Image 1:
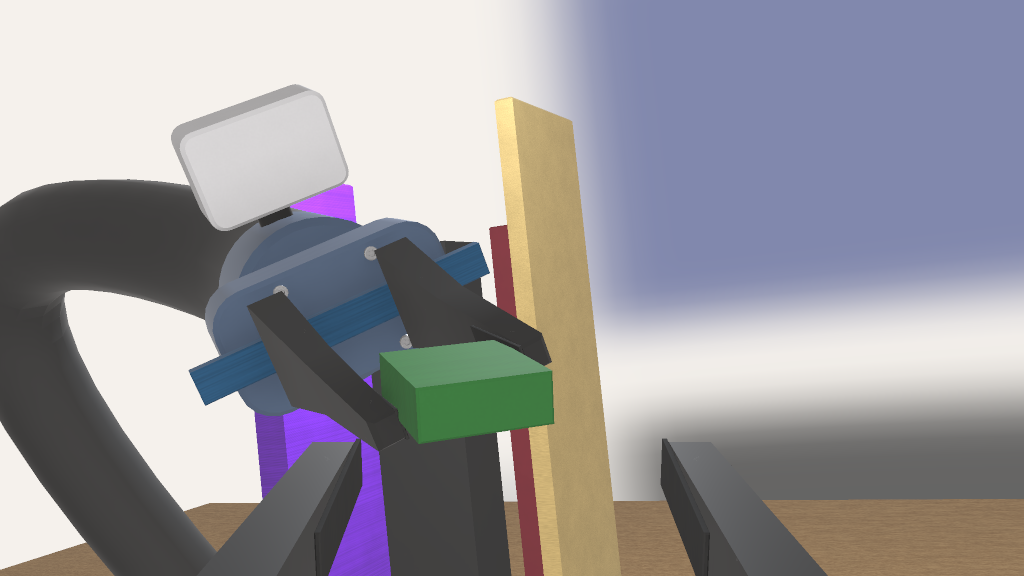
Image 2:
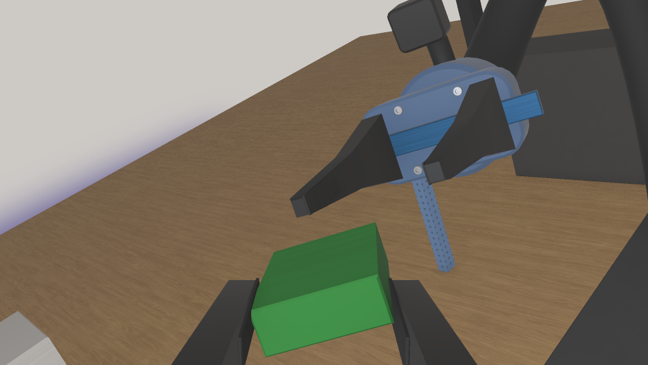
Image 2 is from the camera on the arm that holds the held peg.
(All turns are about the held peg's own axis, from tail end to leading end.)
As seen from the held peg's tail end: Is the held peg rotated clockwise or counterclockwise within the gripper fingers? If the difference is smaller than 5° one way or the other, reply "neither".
counterclockwise
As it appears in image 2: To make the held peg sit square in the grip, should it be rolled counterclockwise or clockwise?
clockwise
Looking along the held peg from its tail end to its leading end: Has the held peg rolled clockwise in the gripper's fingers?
no
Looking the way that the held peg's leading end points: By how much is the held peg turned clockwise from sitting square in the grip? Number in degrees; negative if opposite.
-19
